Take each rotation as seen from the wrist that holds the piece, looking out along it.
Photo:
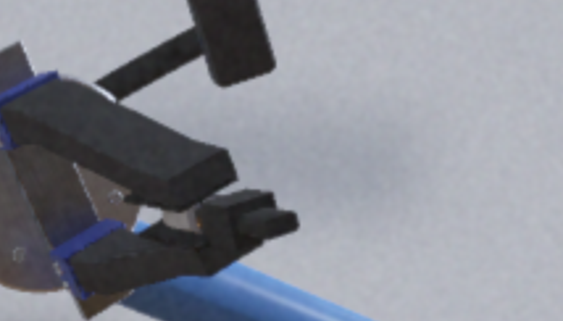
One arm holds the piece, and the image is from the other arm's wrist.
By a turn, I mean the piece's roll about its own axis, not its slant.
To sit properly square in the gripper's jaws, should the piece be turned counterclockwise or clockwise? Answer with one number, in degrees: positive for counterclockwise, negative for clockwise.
-10
